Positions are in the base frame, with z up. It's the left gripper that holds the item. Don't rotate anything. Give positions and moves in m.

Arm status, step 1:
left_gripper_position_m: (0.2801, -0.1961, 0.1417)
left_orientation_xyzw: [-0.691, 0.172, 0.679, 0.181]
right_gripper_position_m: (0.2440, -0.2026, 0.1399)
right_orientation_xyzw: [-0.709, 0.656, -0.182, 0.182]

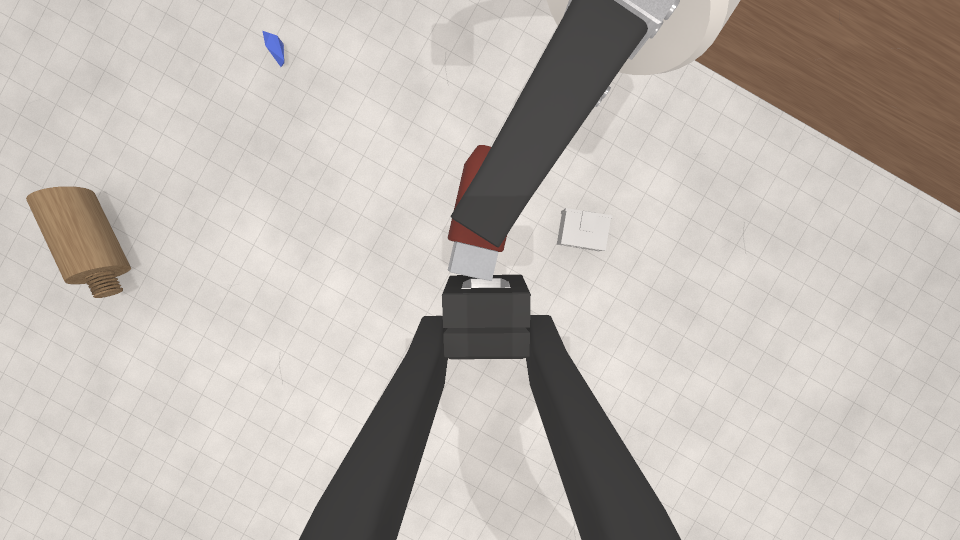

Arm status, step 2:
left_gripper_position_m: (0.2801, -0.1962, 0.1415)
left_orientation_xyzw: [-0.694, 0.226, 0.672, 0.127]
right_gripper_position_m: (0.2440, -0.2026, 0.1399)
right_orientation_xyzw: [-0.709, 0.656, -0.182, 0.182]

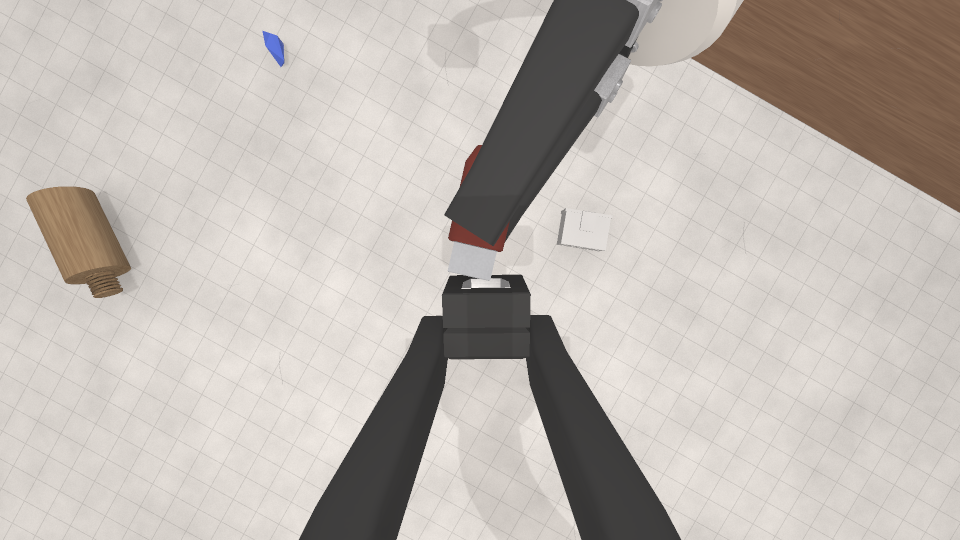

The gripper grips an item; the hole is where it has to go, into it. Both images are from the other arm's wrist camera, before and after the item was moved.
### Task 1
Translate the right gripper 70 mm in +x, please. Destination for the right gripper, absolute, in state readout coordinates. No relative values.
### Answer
(0.3140, -0.2026, 0.1399)
